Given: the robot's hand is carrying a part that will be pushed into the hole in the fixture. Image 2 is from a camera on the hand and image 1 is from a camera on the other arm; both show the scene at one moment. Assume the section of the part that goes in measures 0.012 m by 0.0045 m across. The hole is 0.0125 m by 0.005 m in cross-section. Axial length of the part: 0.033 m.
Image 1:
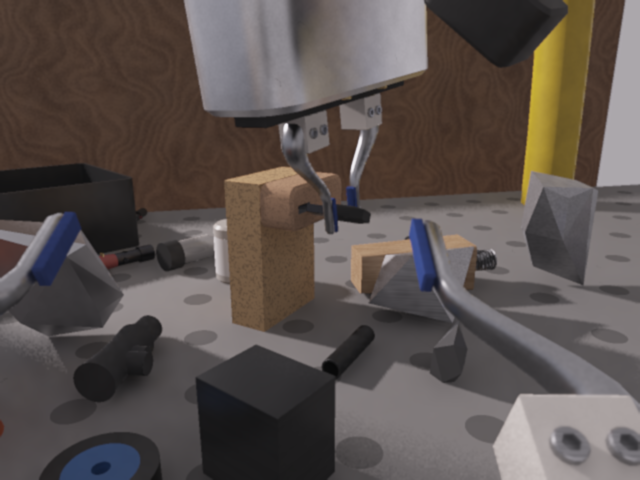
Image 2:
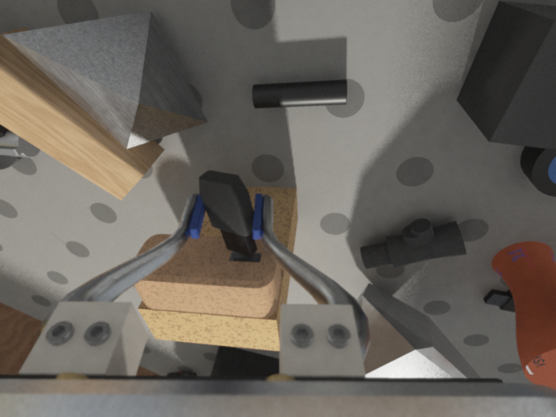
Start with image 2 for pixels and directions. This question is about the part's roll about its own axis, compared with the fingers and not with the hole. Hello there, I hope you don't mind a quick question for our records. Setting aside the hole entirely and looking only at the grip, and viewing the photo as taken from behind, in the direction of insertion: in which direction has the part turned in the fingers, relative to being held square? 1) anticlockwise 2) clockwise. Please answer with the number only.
2
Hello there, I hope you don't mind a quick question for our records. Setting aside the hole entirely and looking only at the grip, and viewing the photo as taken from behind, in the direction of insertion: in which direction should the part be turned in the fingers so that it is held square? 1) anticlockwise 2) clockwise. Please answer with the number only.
1
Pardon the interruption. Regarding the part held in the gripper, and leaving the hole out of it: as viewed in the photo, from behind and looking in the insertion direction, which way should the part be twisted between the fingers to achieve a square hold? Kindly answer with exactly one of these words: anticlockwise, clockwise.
anticlockwise
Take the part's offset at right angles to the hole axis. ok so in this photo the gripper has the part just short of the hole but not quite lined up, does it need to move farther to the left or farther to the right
farther to the right
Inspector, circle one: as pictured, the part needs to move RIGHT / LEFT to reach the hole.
Right
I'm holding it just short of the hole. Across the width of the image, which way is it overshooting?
To the left.
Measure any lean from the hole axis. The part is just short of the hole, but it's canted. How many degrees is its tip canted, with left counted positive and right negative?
-5°
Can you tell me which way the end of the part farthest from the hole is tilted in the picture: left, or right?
Left
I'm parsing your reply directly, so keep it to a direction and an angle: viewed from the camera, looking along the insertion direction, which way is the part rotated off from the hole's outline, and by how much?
clockwise 23°
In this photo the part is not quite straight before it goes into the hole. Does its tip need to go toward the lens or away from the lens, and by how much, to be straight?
Away from the lens, 4°
